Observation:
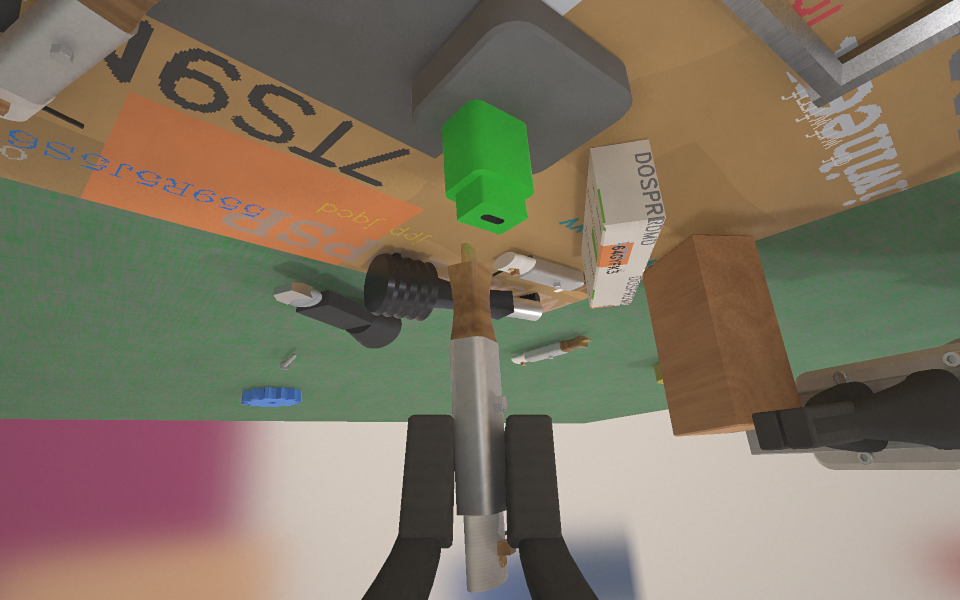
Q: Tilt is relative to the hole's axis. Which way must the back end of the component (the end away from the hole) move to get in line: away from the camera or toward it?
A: Toward it
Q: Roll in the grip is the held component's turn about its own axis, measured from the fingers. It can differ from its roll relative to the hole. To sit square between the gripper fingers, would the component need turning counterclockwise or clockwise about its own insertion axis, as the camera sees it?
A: Clockwise
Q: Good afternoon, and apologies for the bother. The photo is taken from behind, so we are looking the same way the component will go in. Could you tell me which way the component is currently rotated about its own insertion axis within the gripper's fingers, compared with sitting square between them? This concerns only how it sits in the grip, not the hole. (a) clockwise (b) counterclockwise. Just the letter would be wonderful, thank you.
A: b
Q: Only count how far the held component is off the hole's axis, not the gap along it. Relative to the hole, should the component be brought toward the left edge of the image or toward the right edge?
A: It should be brought toward the right edge.
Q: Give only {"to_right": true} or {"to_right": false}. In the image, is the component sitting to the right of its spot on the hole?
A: {"to_right": false}
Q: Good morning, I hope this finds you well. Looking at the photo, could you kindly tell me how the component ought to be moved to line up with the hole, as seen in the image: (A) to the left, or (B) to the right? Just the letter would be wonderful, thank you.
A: B
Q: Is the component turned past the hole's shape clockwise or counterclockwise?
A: clockwise
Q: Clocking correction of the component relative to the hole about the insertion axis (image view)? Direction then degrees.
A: CCW 27 deg
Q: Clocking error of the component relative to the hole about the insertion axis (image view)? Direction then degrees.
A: CW 27 deg
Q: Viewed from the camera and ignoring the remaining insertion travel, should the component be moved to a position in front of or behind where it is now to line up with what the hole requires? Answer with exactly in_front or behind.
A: in_front
